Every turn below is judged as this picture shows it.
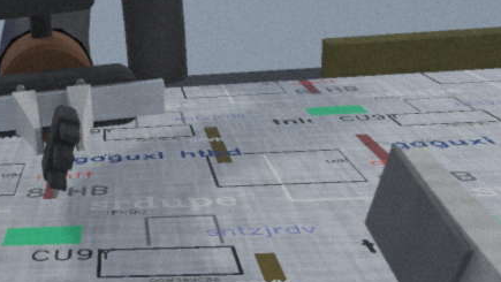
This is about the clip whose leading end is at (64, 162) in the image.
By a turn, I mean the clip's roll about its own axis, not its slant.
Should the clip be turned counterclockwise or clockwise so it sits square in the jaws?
counterclockwise
